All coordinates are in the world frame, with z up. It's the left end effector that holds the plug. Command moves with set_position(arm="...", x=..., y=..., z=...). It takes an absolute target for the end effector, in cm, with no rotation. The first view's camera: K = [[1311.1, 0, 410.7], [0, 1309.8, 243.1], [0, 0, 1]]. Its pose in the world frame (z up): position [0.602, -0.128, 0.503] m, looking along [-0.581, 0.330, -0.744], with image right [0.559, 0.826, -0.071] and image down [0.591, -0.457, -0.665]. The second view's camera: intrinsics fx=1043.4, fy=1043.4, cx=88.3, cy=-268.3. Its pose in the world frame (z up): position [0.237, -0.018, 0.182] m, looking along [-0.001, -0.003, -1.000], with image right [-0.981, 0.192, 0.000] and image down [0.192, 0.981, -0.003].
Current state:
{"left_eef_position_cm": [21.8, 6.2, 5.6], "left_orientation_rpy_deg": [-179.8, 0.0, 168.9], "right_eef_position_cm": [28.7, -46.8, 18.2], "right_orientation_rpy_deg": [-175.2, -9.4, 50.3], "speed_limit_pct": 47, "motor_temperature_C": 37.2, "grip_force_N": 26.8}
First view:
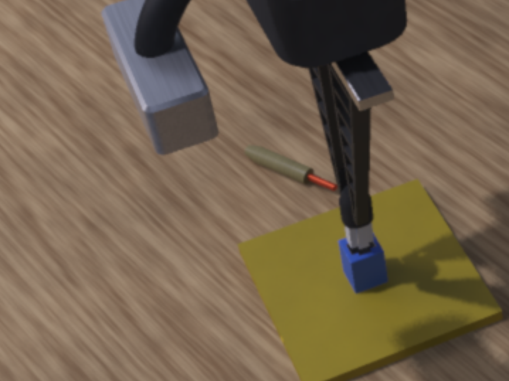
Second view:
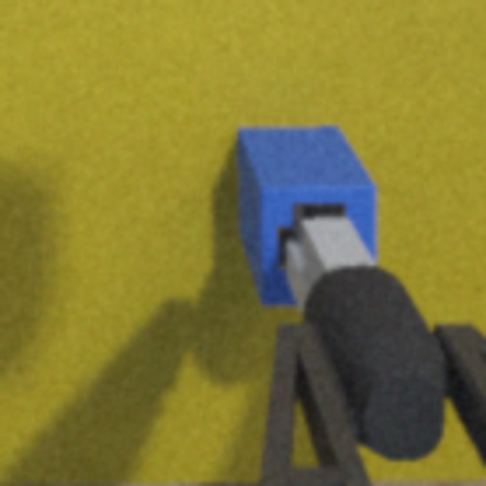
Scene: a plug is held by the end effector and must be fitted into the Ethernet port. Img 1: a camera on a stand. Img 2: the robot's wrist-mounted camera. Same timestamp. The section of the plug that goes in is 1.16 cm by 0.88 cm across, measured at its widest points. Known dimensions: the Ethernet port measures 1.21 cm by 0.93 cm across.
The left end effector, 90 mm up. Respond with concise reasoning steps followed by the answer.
Now at [21.8, 6.2, 5.6]
Move by [0.0, 0.0, 9.0]
x: 21.8 + 0.0 = 21.8
y: 6.2 + 0.0 = 6.2
z: 5.6 + 9.0 = 14.6
Answer: set_position(arm="left", x=21.8, y=6.2, z=14.6)
